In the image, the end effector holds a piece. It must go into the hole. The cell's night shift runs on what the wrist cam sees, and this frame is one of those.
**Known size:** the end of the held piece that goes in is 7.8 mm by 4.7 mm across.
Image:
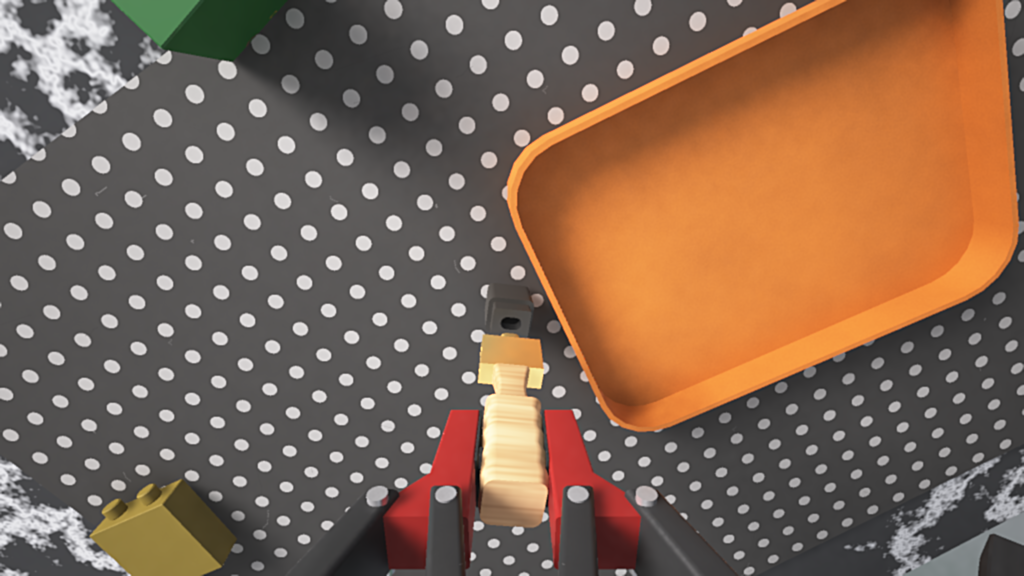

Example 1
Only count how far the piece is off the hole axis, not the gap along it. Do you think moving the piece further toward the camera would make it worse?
No
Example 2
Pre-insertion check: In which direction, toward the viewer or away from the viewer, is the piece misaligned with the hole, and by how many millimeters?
Away from the viewer, 0.9 mm
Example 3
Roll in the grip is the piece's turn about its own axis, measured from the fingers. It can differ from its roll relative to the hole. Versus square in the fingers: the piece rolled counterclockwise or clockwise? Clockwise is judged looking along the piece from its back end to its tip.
Clockwise
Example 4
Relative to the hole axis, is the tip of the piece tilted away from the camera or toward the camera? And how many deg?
Toward, 2.4 degrees
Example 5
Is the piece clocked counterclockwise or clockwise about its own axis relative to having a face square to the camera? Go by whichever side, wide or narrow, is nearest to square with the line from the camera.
Clockwise
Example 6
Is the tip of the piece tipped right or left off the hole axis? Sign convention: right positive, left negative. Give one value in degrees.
+3.9
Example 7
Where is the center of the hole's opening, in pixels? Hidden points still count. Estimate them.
[511, 323]
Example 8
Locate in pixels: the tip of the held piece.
[510, 338]
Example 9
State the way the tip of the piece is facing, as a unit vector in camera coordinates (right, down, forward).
[-0.01, -0.40, 0.92]
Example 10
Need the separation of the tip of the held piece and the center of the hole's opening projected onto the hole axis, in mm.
11.7 mm
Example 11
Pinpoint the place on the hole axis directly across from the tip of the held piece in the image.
[513, 335]
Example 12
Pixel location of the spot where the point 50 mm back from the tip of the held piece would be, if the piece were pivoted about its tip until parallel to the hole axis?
[521, 411]
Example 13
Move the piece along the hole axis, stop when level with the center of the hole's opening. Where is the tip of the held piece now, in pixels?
[508, 326]
